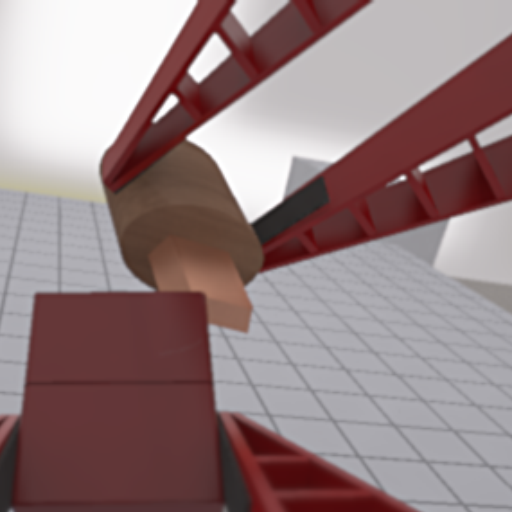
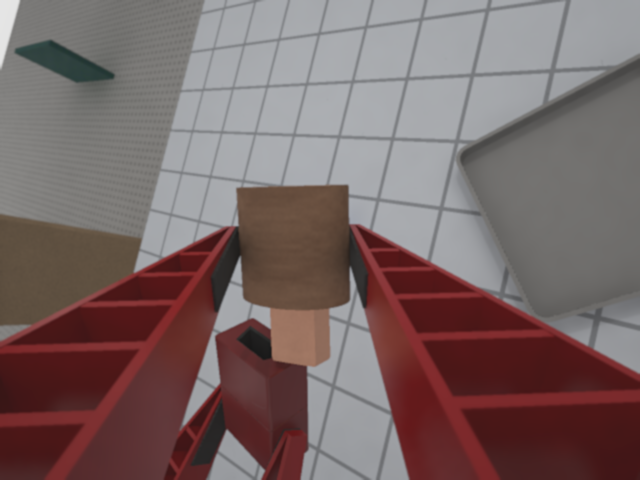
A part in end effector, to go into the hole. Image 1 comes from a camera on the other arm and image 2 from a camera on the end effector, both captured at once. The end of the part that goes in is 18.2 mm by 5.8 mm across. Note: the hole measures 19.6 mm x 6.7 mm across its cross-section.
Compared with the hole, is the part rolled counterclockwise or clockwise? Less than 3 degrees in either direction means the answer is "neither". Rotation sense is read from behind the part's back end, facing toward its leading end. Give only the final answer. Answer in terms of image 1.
Counterclockwise

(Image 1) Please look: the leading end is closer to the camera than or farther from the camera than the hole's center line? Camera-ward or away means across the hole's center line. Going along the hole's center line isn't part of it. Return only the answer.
Farther

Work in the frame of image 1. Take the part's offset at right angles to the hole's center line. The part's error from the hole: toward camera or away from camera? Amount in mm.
Away from camera, 2 mm.

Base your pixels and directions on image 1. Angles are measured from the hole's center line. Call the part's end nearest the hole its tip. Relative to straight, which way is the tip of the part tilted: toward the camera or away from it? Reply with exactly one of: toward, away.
toward
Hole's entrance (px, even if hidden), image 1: (121, 322)
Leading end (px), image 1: (216, 313)
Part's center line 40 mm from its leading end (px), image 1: (172, 201)
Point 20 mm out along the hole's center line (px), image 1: (122, 248)
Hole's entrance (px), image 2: (259, 343)
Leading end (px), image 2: (297, 359)
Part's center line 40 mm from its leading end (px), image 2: (292, 222)
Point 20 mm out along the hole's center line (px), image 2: (255, 289)
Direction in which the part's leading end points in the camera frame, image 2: [0.03, 0.99, 0.16]
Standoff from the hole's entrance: 3 mm
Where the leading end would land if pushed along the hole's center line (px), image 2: (298, 368)
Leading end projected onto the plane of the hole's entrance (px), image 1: (217, 326)

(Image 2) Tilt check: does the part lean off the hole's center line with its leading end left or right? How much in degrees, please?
0 degrees

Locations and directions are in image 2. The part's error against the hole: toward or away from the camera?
Toward

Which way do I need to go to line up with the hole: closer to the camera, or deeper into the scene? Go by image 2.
Deeper into the scene.
